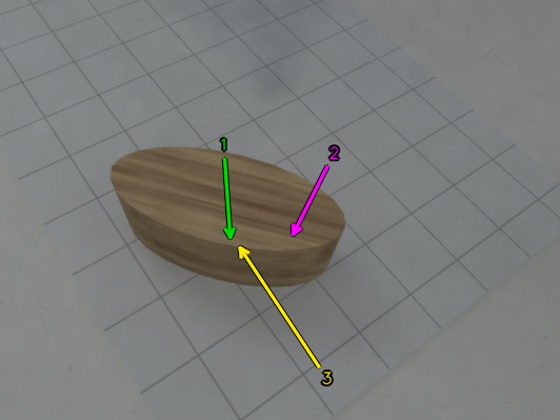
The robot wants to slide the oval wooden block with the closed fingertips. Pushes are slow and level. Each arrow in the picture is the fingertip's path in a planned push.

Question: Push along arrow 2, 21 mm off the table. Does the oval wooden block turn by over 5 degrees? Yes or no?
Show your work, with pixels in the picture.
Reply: The push goes from (327, 166) to (293, 234).
In the picture, it goes mostly down.
The center of mass is at (227, 219). Projected to the push's height, it's at (226, 215).
The push's line passes right of the center of mass.
Pushing down, right of the center of mass, turns it clockwise.
Answer: Yes
